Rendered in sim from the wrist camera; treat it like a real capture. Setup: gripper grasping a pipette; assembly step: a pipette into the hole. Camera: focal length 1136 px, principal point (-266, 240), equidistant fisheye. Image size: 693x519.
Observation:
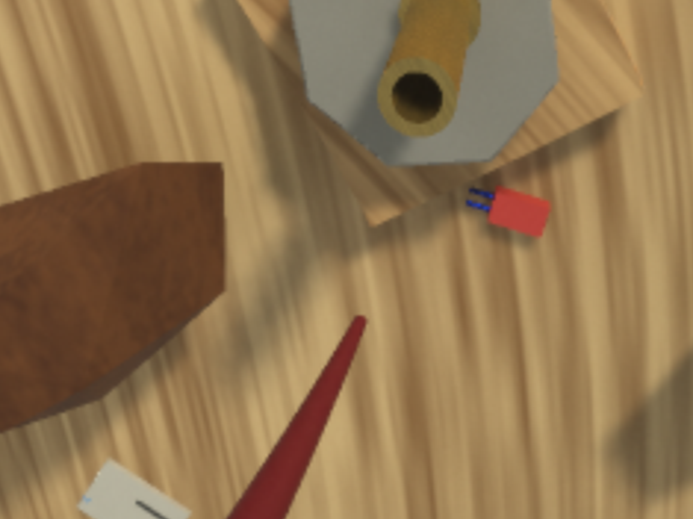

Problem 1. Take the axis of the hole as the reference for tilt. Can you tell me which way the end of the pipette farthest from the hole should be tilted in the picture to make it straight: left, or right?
Right
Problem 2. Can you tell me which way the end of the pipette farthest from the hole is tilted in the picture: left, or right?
Left
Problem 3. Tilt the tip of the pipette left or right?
Left
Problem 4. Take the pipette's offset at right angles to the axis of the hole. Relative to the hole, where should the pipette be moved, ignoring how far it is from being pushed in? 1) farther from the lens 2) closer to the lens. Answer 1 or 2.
1
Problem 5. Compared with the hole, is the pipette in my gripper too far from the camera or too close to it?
It's too close to the camera.
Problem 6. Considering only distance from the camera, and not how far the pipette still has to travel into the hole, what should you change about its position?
Move it farther from the camera
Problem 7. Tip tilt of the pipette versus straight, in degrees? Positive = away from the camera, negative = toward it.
-13°
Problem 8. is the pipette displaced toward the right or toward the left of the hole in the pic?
toward the right
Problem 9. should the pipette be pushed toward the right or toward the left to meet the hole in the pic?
toward the left
